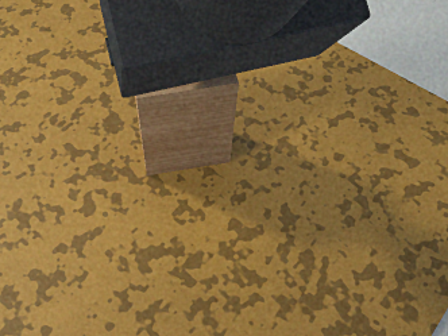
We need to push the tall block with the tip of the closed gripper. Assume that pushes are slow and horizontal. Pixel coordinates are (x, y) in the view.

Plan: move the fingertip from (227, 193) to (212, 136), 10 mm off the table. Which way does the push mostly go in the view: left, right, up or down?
up

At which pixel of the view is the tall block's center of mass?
(184, 114)

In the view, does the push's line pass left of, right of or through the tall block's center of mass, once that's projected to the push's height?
Right of it

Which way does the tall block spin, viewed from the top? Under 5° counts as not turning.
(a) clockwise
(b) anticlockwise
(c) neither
b
